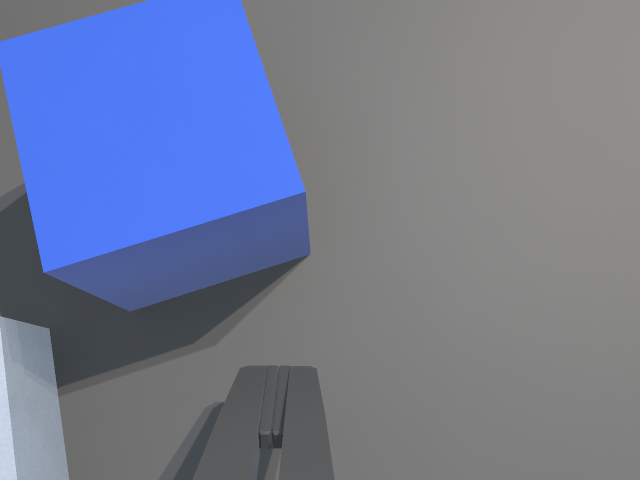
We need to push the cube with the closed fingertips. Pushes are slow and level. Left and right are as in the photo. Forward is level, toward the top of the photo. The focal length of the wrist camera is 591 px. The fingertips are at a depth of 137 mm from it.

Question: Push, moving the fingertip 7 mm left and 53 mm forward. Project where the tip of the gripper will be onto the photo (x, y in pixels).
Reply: (256, 161)

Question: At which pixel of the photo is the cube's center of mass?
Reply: (175, 163)

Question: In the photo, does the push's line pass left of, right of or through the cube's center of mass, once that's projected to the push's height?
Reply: Right of it

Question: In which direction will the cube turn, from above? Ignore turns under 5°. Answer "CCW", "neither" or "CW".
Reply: CCW
